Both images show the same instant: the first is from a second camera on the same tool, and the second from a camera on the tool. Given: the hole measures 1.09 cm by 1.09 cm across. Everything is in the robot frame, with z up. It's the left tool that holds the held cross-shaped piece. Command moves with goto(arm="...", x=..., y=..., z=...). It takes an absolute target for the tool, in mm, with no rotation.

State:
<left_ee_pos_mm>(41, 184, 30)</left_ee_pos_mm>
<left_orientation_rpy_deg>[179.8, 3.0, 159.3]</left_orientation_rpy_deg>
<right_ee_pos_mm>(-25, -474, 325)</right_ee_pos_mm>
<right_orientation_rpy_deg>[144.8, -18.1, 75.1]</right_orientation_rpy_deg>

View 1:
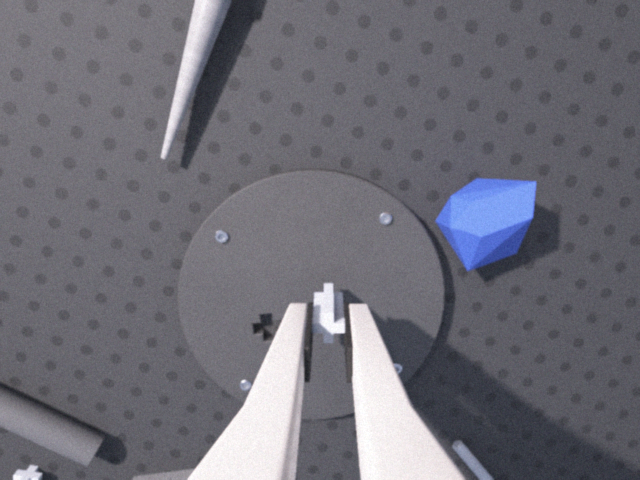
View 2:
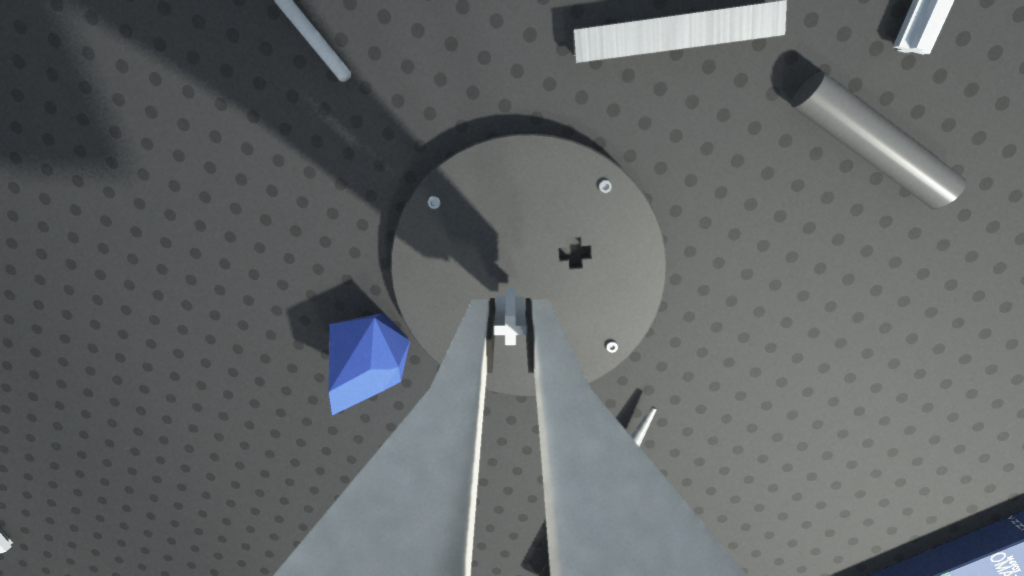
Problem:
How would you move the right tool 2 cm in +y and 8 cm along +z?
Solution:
goto(arm="right", x=-25, y=-454, z=405)
